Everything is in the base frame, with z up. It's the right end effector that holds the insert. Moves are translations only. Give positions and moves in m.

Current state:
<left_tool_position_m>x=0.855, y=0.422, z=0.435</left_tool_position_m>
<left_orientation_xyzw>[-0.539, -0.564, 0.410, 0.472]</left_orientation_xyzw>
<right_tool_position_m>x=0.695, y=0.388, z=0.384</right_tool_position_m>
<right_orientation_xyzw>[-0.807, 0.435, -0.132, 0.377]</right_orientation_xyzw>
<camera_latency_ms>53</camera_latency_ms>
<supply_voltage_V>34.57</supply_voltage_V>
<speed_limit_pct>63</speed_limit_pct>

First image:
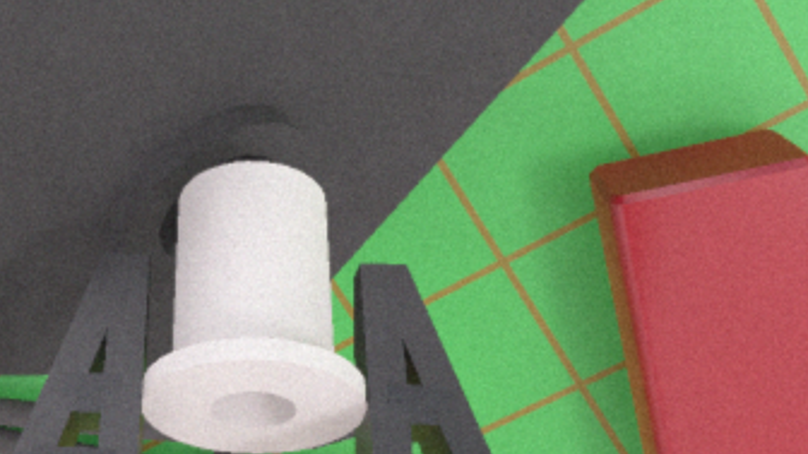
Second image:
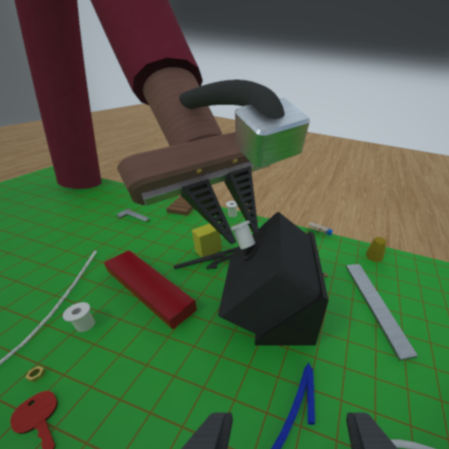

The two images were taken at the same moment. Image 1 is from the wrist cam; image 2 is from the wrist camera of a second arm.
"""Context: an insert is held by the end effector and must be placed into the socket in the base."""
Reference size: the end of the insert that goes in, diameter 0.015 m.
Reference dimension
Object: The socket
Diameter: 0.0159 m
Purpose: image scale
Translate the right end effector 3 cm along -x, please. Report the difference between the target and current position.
x=-0.030, y=0.000, z=0.000
